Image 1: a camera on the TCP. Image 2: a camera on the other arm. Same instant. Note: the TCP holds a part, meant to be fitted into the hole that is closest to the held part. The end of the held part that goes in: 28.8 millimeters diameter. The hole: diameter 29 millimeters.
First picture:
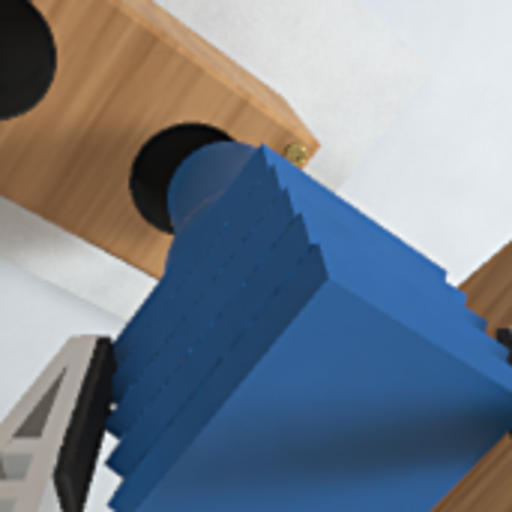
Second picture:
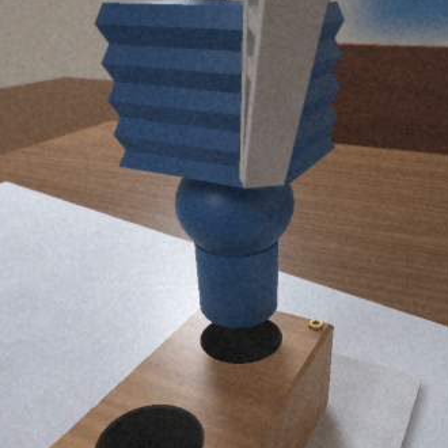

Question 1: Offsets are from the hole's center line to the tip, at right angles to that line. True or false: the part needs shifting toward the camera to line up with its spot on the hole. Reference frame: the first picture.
True
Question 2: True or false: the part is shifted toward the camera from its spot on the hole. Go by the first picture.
False
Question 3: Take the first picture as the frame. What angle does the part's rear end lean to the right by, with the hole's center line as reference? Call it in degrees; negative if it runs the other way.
-1
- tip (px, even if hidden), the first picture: [226, 196]
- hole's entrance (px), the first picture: [190, 181]
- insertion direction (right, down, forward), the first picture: [-0.24, -0.53, 0.81]
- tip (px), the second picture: [239, 306]
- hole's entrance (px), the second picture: [241, 337]
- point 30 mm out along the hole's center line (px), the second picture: [238, 265]
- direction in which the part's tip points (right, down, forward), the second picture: [0.00, 0.84, 0.54]
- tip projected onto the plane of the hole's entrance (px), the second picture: [240, 325]
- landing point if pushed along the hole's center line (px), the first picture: [219, 182]
